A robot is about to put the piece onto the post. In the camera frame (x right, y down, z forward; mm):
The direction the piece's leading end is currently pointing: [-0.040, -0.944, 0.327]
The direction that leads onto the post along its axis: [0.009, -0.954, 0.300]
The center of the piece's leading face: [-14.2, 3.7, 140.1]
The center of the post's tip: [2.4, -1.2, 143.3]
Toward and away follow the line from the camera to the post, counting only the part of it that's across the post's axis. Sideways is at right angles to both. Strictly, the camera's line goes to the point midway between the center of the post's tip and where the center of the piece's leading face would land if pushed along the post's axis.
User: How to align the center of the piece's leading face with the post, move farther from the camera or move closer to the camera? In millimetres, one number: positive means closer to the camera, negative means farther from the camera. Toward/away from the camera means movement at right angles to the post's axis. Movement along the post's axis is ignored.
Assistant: -0.8
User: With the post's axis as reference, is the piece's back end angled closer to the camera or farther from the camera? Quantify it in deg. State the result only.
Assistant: 1.8° closer
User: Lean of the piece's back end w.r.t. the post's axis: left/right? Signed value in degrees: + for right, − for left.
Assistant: 2.7
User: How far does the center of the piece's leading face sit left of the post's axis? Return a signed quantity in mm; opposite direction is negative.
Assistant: 16.6
